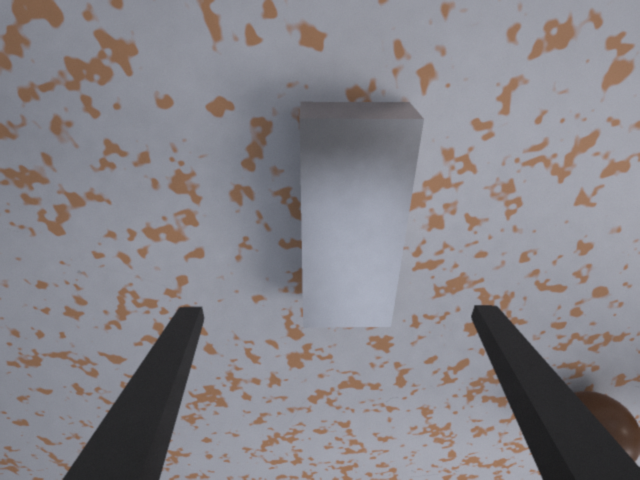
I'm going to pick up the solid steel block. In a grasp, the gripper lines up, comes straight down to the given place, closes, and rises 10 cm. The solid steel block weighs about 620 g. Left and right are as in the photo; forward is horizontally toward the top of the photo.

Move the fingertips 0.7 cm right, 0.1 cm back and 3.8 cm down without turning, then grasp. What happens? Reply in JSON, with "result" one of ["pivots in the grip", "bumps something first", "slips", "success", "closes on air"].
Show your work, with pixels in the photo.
Open fingertips: (243, 244) and (456, 244)
Their height above the table: 1.8 cm
Way in: clear.
The fingers overlap it by 0.3 cm from their tips.
Width at the pads: 3.9 cm
Once gripped, the pads press on it head-on.
Weight: about 620 g
Center of mass: (350, 227), 0.3 cm horizontally from the middle of where it's gripped
The pads can hold that.
Answer: {"result": "success"}
